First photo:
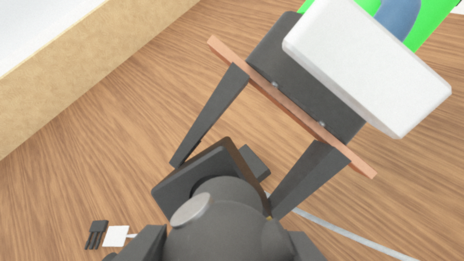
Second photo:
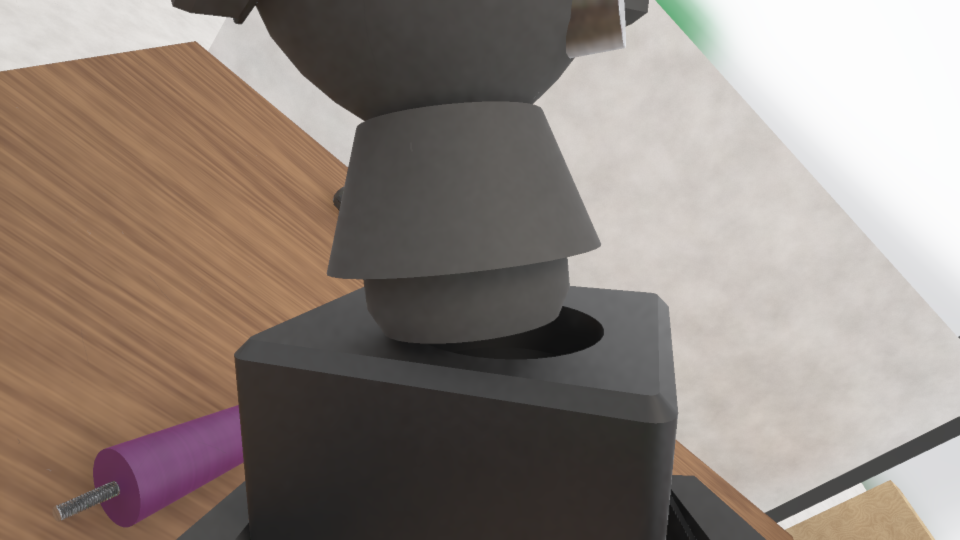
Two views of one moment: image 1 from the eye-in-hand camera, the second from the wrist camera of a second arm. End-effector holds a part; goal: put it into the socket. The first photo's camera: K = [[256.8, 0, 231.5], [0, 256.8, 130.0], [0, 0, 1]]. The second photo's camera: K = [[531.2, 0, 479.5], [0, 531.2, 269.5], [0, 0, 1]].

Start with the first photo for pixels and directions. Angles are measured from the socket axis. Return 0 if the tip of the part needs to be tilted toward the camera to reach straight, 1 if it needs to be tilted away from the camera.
1

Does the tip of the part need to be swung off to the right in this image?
Yes.

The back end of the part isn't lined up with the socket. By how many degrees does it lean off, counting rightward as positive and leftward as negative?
+4°

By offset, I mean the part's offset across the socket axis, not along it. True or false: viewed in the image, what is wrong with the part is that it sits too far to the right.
True

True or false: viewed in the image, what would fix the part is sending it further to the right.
False

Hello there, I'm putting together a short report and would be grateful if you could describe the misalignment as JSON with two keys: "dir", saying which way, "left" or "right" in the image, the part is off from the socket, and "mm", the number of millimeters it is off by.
{"dir": "right", "mm": 5.9}
